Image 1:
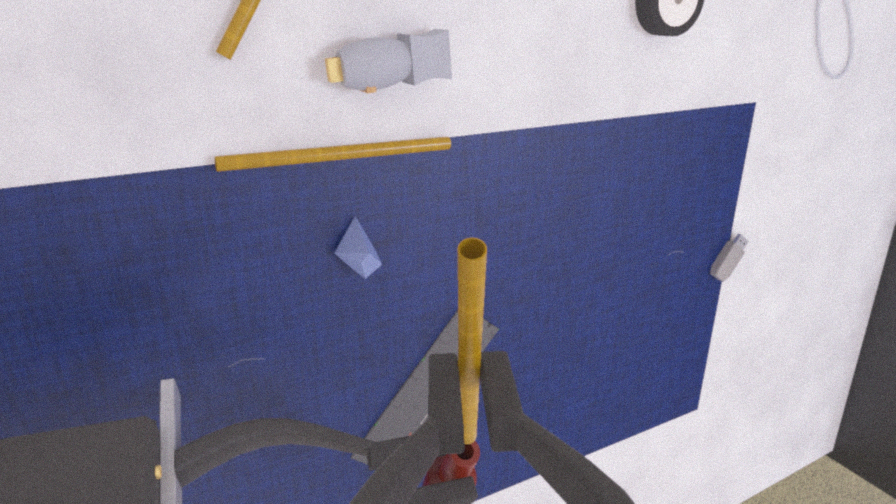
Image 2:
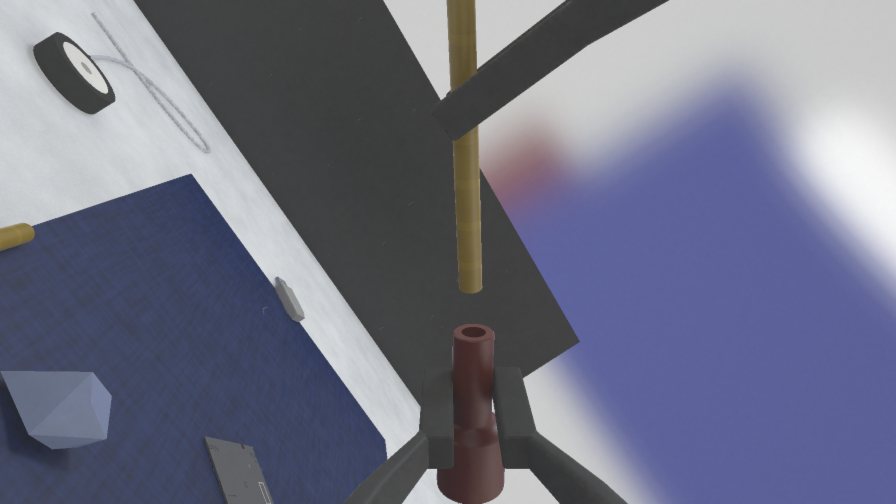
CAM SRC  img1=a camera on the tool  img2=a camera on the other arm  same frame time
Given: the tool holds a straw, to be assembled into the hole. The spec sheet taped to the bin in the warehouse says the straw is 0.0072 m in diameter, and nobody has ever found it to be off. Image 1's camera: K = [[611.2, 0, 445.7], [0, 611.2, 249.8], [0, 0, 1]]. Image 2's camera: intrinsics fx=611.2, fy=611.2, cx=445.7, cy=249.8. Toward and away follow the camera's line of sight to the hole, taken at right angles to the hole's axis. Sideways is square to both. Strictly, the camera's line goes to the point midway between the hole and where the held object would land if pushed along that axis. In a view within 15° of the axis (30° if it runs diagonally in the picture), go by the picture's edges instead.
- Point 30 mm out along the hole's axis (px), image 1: [478, 424]
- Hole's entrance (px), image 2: [473, 332]
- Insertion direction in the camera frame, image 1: [-0.15, 0.60, 0.79]

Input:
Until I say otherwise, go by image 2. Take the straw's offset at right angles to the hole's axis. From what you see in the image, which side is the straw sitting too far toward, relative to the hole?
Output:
The left

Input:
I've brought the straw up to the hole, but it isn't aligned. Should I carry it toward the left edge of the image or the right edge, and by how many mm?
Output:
The right edge, 1.2 mm
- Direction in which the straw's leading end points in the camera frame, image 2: [0.05, 0.89, 0.45]

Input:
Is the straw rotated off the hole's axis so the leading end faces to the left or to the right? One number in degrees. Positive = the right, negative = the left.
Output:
3

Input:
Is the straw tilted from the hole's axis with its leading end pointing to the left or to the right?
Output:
Right
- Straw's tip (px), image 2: [470, 287]
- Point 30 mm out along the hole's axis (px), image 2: [475, 241]
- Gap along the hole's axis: 15.6 mm
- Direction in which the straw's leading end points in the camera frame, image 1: [0.02, 0.61, 0.79]
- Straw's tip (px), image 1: [467, 435]

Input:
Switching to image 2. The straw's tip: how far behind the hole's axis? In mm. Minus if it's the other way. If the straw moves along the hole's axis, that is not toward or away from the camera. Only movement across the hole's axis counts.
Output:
-1.5

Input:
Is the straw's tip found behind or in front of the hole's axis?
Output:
In front
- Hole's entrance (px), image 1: [464, 450]
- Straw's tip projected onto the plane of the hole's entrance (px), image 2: [469, 333]
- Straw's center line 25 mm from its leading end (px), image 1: [468, 409]
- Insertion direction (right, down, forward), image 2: [-0.01, 0.95, 0.30]

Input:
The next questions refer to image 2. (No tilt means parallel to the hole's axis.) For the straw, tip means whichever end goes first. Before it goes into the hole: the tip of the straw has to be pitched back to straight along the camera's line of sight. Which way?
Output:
Toward the lens
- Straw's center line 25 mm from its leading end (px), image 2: [468, 212]
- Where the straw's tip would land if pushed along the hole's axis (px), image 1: [460, 448]
